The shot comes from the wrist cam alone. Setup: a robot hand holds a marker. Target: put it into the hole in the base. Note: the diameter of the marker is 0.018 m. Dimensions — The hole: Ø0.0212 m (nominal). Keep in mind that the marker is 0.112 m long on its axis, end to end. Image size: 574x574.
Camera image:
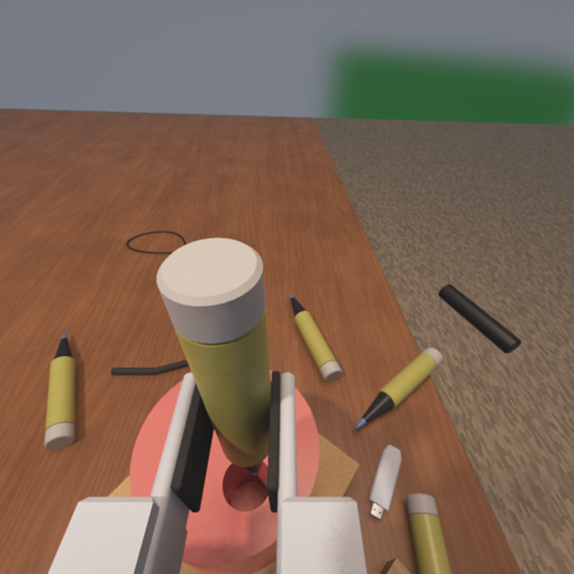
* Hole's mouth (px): (247, 481)
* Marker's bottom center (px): (256, 473)
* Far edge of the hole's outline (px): (243, 456)
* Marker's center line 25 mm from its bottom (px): (251, 451)
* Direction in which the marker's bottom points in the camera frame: [0.00, 0.74, 0.68]
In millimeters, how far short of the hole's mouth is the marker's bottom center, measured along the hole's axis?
Can't tell exactly when looking along the axis: probably 0 to 13 mm. A look from the side would help.
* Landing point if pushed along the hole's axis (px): (256, 477)
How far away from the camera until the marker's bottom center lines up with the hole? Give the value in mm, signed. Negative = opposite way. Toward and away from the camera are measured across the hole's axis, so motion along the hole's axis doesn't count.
-0.6
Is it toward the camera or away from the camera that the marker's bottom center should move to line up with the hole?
Toward
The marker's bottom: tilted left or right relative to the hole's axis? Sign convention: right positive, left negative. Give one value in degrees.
2.2
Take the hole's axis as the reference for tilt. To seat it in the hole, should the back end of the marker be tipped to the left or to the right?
right
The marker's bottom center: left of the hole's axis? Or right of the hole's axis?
Right
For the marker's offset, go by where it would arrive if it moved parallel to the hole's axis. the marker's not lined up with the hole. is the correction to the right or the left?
to the left
